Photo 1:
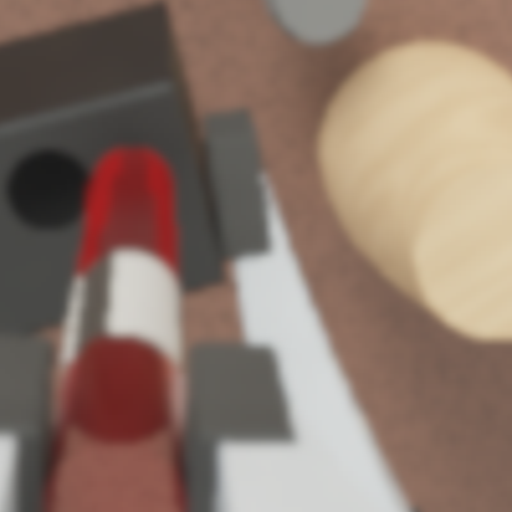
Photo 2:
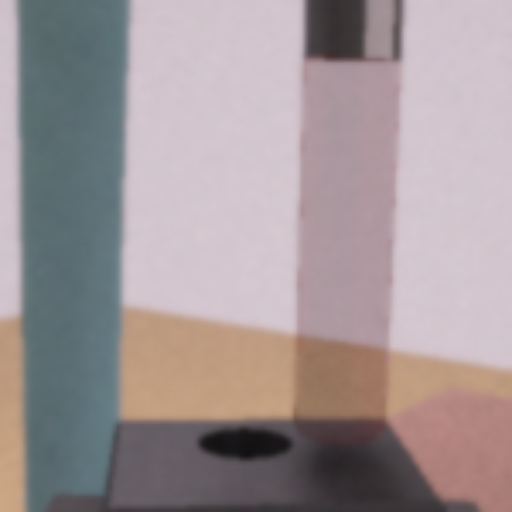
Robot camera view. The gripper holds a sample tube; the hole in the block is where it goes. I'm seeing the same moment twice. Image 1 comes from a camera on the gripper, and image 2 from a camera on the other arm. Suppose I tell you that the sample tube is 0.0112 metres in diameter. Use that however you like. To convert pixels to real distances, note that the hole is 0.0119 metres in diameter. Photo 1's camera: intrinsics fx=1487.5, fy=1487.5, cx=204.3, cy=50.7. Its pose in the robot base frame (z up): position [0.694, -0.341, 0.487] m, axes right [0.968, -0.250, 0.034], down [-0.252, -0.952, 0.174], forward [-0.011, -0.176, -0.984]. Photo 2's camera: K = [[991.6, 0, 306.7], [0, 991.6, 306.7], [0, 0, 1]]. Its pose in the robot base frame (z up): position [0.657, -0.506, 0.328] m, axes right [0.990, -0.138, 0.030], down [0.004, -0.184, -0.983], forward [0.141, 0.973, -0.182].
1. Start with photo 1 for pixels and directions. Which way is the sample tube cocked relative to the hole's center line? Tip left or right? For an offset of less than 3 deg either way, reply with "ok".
ok
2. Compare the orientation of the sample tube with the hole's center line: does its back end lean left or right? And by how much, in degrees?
0 deg
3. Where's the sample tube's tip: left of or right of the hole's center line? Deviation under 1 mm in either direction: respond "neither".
right
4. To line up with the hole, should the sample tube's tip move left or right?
left
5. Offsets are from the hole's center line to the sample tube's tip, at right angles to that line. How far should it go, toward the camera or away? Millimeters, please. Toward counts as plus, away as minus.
-2.6 mm
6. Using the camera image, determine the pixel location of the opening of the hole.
[49, 190]
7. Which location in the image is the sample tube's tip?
[132, 185]
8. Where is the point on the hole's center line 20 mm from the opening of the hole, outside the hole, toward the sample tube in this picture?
[39, 236]
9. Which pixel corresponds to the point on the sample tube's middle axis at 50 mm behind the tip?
[125, 323]
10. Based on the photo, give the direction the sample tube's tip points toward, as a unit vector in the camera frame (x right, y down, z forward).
[-0.03, -0.19, 0.98]
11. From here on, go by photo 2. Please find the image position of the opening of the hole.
[245, 443]
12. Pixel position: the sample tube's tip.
[339, 431]
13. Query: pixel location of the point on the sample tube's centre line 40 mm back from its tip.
[350, 97]
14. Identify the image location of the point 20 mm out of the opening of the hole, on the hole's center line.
[249, 283]
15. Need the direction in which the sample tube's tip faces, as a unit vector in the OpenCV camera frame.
[-0.03, 0.98, 0.20]
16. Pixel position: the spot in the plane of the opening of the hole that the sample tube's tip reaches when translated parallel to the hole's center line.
[338, 446]
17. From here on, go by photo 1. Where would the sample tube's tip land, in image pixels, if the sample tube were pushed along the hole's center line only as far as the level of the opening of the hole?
[132, 181]
